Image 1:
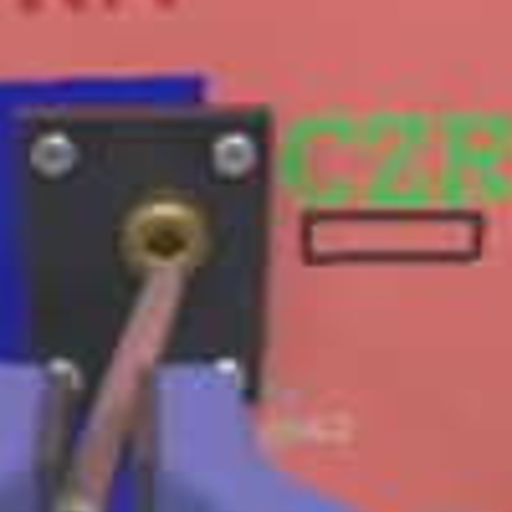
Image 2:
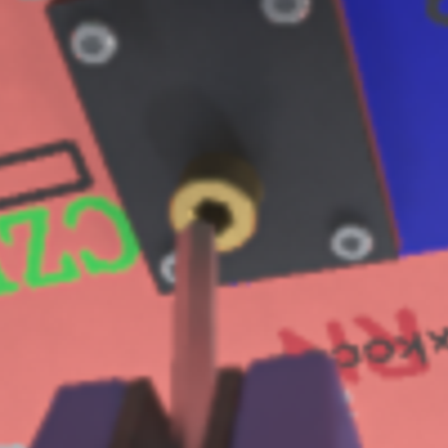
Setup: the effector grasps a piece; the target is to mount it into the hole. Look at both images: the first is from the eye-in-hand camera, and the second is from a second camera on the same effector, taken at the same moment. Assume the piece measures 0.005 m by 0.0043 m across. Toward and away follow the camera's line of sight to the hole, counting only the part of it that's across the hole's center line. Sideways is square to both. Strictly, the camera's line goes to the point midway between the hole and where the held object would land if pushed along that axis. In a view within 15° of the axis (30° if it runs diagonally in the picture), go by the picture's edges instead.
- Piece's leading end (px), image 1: (167, 280)
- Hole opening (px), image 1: (166, 246)
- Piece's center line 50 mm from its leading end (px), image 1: (83, 501)
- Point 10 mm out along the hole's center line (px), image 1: (167, 277)
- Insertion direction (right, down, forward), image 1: [0.00, -0.46, 0.89]
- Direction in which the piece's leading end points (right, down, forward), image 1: [0.18, -0.46, 0.87]
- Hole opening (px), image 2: (211, 217)
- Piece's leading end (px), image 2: (196, 235)
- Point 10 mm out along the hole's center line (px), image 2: (197, 264)
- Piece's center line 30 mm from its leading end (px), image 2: (194, 399)
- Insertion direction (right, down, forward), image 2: [0.00, -0.65, 0.76]
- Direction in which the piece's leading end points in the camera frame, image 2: [-0.18, -0.61, 0.77]
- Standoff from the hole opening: 6.7 mm
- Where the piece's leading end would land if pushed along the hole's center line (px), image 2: (206, 204)
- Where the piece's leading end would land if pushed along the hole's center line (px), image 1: (166, 259)

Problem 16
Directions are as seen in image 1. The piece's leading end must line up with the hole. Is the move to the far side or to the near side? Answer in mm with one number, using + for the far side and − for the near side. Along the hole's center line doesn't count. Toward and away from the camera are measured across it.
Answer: -2.0

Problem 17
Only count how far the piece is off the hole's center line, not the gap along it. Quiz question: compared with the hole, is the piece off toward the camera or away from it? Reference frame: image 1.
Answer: Away from it

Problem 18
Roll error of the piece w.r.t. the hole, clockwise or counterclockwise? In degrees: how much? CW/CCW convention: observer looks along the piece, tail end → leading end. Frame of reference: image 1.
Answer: Unclear from this view: somewhere between 16.0 degrees clockwise and 15.0 degrees counterclockwise. A closer look or another angle would help.

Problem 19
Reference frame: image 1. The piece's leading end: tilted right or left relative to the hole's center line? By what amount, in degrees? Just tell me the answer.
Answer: Right, 10.4 degrees

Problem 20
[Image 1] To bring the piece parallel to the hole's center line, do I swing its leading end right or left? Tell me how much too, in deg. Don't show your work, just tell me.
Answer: Left, 10.4 degrees
